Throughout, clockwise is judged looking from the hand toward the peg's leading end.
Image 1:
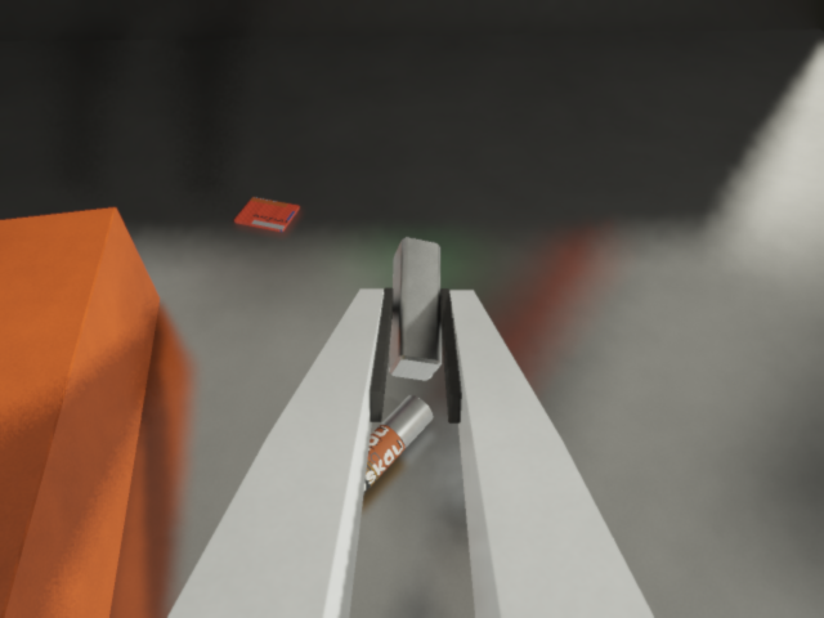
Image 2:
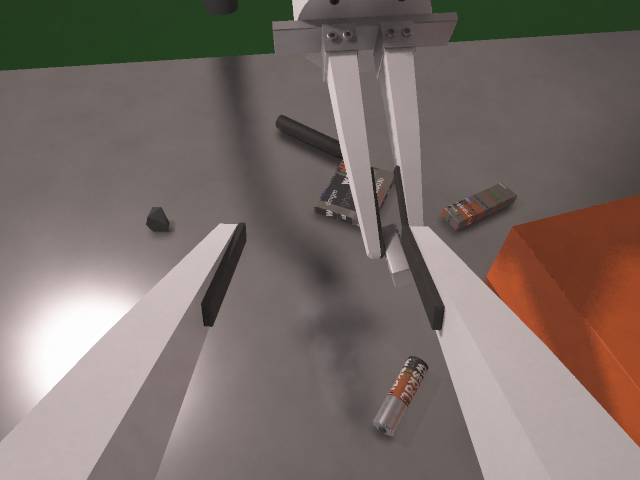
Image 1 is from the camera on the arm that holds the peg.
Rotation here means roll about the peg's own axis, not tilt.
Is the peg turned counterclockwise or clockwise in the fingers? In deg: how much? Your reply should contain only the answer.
17 degrees clockwise
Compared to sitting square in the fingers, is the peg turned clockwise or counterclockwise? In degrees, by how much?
17 degrees clockwise
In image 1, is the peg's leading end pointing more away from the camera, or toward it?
away
